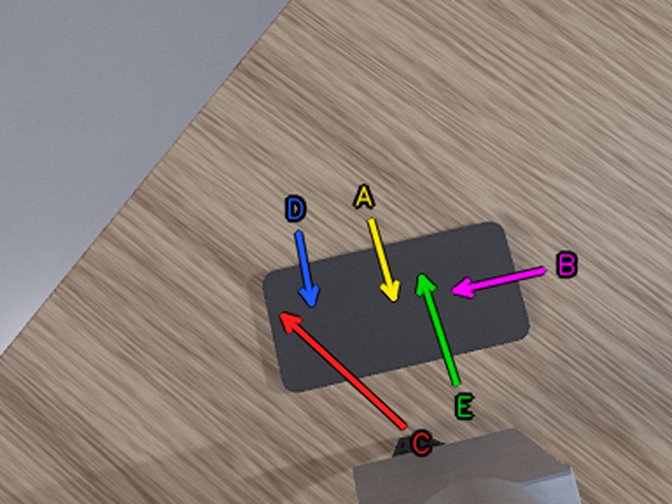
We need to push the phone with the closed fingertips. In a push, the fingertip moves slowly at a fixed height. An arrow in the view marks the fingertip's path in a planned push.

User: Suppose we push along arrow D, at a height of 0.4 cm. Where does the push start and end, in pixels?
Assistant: From (298, 233) to (311, 303)

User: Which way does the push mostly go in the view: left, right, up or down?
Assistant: down

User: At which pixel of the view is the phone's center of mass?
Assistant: (394, 304)

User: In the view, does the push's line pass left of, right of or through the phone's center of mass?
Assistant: Left of it

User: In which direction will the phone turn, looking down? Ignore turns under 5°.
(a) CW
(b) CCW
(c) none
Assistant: b
